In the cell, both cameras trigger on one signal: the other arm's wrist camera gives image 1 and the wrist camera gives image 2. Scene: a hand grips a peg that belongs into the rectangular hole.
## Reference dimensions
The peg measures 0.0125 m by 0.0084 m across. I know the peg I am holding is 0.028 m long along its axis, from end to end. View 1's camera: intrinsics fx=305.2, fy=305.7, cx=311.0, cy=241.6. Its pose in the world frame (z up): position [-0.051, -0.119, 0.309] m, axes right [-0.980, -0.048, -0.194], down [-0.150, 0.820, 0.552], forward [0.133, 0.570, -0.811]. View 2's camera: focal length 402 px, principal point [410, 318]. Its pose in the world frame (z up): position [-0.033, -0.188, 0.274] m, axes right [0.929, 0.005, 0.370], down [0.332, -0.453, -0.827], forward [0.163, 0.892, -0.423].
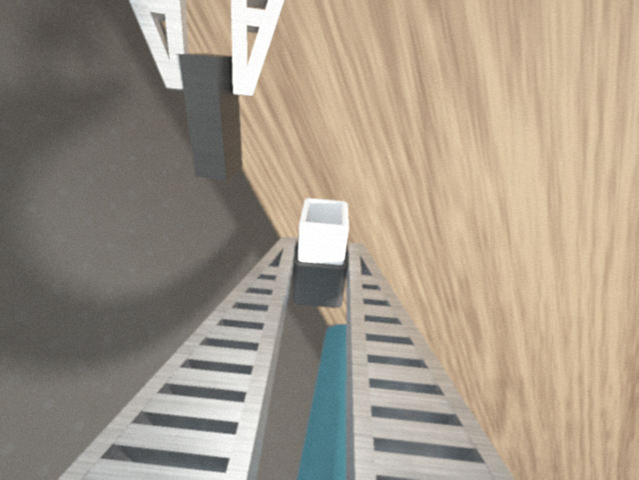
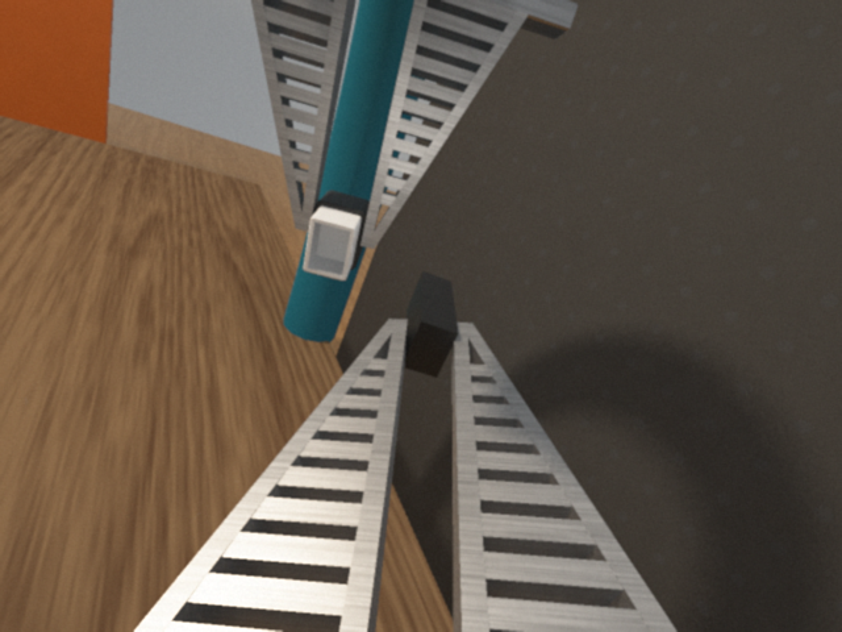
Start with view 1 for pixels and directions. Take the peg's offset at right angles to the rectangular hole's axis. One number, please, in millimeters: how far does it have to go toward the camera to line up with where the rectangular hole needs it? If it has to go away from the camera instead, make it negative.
+7.6 mm
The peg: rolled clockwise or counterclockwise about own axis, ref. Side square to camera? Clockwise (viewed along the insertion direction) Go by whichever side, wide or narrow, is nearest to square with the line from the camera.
Clockwise
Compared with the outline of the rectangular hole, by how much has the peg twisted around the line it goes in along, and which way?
Clockwise, 5°.
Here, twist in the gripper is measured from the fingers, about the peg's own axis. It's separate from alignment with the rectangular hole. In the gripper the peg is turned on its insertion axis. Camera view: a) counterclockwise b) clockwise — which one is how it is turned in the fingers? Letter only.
b
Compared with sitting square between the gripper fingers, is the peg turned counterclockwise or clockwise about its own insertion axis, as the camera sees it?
Clockwise
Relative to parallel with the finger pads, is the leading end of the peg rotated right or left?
Right
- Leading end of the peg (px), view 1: [220, 170]
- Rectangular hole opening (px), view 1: [325, 211]
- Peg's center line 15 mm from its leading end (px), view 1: [215, 113]
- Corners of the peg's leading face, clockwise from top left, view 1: [195, 176], [215, 162], [242, 165], [226, 180]
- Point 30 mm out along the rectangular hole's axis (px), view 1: [335, 96]
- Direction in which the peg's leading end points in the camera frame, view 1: [-0.07, 0.84, 0.54]
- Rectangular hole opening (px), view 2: [328, 250]
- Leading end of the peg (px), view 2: [428, 295]
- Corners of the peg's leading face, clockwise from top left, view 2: [422, 271], [451, 281], [434, 318], [406, 309]
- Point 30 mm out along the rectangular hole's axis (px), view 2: [301, 296]
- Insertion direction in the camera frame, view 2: [0.02, -0.49, 0.87]
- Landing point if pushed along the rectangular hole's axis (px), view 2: [428, 282]
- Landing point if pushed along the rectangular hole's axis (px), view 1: [223, 199]
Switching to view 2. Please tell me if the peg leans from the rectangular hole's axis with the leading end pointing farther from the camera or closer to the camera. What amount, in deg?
0 deg
